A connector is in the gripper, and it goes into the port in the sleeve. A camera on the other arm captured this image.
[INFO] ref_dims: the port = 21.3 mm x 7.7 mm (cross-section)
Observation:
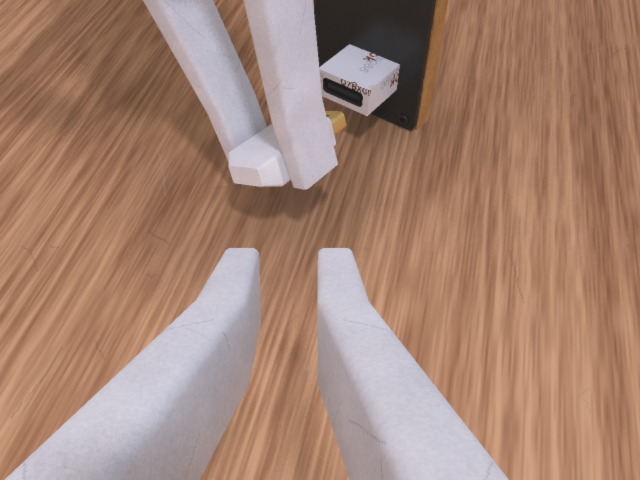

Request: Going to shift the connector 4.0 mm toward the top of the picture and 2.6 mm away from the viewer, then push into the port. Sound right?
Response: Not yet. Tilt the connector's tail end 3 degrees toward the bottom of the picture and 4 degrees away from the viewer, pivoting on its tip. Twist it 22 degrees clockwise, as seen from its tail end. Then make that move, and push it straight in.
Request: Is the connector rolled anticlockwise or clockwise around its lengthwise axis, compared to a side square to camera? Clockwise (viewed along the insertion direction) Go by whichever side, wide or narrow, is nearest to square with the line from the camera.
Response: clockwise
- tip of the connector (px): (325, 118)
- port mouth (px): (342, 92)
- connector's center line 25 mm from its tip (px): (289, 144)
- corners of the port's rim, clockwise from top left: (323, 76), (363, 93), (362, 108), (322, 90)
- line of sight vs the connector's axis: 45 degrees
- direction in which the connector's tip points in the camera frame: [0.58, -0.52, 0.62]
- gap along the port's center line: 19.5 mm
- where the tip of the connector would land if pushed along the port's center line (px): (351, 96)
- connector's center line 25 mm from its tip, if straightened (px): (289, 149)
